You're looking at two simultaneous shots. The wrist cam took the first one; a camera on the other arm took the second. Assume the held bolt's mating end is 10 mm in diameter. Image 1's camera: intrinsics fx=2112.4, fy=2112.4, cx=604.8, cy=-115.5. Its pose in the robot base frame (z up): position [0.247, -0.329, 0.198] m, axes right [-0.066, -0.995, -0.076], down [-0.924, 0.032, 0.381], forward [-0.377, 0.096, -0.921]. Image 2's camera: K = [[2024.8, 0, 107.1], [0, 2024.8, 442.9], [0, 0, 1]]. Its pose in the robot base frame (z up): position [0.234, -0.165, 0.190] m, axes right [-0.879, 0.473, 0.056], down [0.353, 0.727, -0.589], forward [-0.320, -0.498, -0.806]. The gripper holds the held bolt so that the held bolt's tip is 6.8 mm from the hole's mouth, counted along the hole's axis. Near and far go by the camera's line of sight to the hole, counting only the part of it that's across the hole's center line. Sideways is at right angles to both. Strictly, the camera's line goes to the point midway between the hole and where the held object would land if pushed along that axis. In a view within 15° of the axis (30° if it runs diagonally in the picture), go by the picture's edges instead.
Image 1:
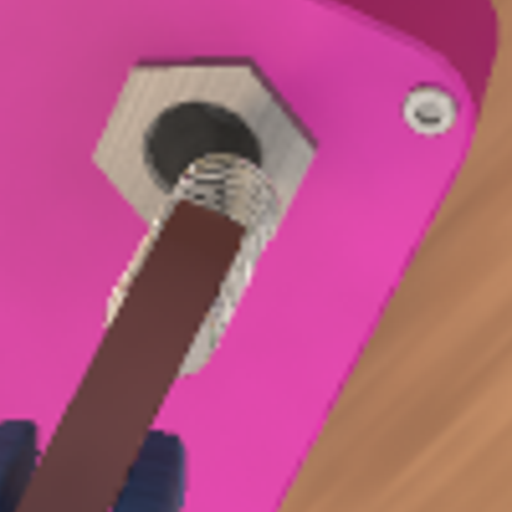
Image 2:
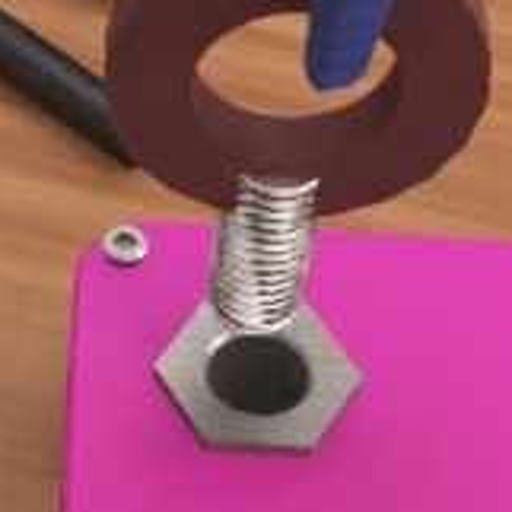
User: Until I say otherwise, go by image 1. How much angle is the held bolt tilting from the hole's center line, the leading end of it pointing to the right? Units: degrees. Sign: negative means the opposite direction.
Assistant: 2
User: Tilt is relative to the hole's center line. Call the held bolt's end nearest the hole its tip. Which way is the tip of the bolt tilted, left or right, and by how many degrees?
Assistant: Right, 2 degrees
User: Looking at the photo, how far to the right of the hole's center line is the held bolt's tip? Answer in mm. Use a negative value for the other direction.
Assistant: 4.0
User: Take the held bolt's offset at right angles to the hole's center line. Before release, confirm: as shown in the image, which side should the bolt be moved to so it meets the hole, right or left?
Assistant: Left
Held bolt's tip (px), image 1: (229, 198)
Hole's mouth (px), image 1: (203, 155)
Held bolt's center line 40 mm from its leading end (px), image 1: (90, 462)
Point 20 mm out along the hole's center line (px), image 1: (146, 268)
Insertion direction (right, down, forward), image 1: [0.08, -0.38, 0.92]
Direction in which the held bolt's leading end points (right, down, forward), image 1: [0.10, -0.37, 0.92]
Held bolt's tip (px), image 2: (252, 300)
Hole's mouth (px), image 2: (258, 370)
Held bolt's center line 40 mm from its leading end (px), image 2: (304, 17)
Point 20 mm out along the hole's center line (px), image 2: (282, 245)
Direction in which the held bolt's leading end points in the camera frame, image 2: [-0.06, 0.57, 0.82]
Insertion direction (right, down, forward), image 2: [-0.06, 0.59, 0.81]
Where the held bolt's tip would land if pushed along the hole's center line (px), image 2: (245, 341)
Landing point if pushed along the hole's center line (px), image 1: (246, 162)
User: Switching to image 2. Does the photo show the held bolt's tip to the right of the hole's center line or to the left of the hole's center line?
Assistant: Left
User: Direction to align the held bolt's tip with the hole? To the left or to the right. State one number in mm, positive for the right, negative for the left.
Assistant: 2.0
